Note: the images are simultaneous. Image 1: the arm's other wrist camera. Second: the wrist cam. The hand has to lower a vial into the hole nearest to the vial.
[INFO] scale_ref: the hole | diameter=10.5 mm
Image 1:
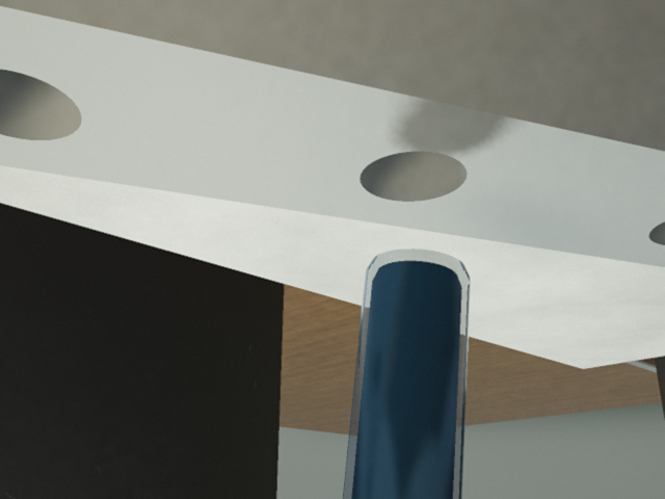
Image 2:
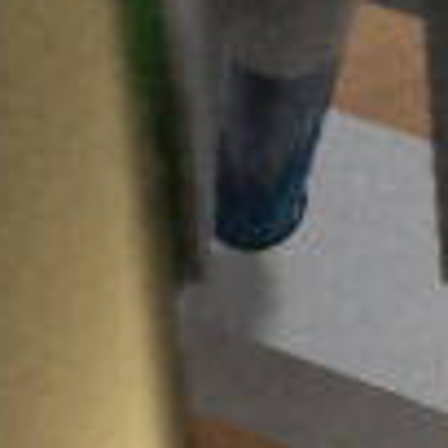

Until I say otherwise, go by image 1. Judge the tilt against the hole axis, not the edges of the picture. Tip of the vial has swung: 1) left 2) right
2

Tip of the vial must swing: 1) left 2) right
1

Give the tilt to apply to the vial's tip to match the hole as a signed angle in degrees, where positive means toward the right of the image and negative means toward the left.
-6°

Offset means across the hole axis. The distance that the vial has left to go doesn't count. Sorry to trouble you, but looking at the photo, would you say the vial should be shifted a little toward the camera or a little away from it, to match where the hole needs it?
away

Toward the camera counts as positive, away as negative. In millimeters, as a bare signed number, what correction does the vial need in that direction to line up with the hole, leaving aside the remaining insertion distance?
-3.3

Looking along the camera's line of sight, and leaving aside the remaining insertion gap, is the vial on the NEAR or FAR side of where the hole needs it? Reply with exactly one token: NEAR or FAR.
NEAR
